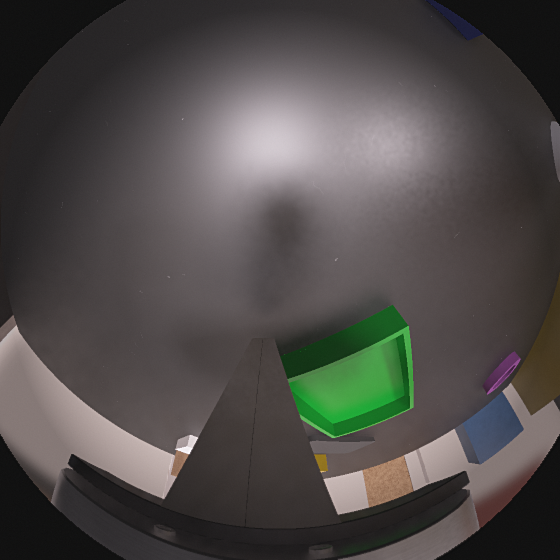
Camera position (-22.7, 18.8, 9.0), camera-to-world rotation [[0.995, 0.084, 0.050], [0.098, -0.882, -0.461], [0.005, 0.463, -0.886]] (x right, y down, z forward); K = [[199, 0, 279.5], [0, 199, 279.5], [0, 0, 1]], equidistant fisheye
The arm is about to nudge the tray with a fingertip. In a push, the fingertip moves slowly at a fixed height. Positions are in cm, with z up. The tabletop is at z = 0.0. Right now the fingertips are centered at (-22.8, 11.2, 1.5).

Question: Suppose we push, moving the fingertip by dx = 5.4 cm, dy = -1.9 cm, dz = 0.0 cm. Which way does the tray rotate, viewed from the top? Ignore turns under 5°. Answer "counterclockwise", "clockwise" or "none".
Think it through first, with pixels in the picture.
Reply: The push goes from (263, 340) to (348, 364).
In the picture, it goes mostly right.
The center of mass is at (355, 392). Projected to the push's height, it's at (357, 400).
The push's line passes above the center of mass.
Pushing right, above the center of mass, turns it clockwise.
Answer: clockwise
